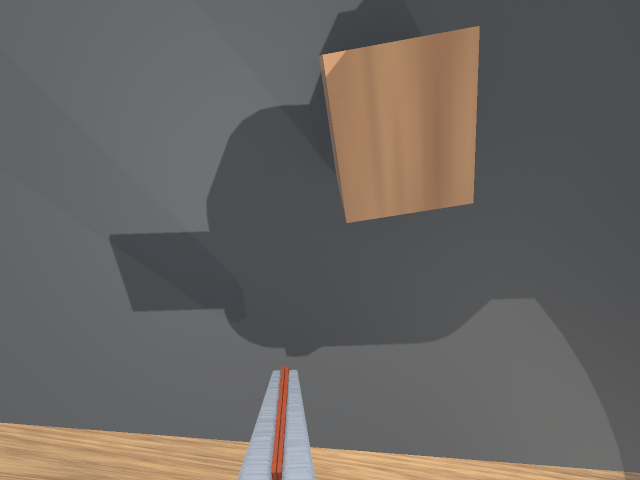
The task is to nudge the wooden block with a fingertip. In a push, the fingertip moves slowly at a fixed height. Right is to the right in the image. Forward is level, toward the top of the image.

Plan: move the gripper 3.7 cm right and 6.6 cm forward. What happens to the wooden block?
It slides, and turns counterclockwise by about 35° (seen from above).
